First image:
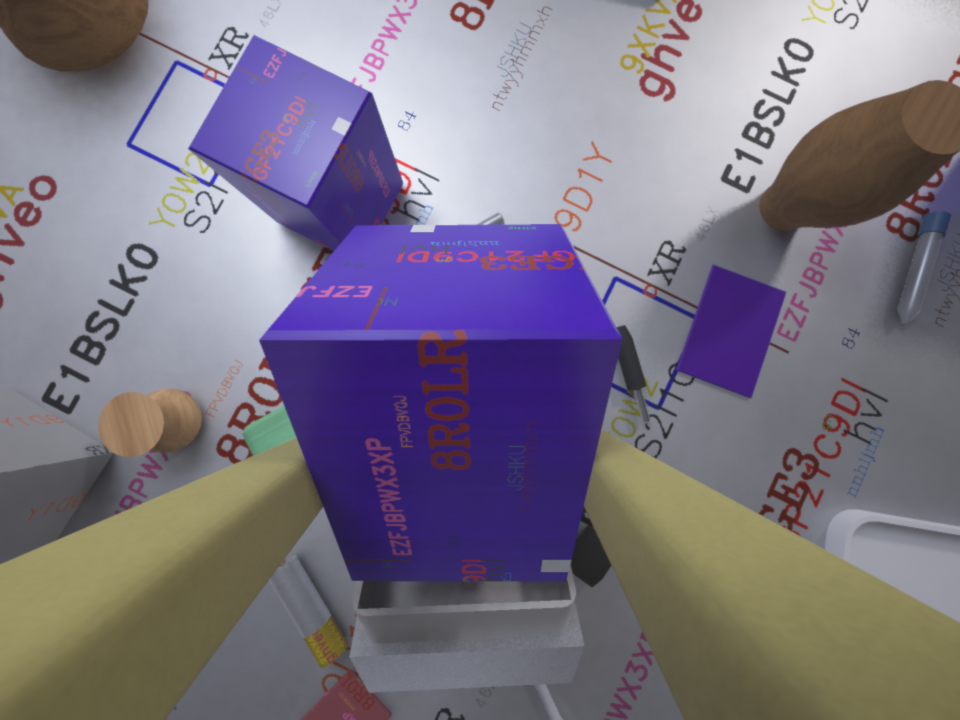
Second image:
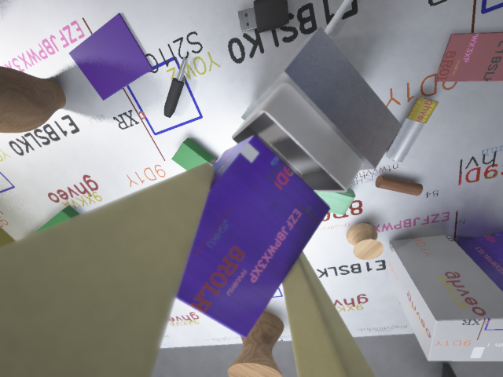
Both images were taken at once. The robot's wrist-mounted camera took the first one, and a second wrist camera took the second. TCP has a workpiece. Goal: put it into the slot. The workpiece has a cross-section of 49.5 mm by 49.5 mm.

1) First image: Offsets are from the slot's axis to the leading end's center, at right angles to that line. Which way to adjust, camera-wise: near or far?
Far.
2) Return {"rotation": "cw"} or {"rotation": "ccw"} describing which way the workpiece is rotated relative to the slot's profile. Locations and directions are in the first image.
{"rotation": "cw"}
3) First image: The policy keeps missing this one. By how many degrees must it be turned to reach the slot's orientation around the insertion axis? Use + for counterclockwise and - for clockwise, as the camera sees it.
2°
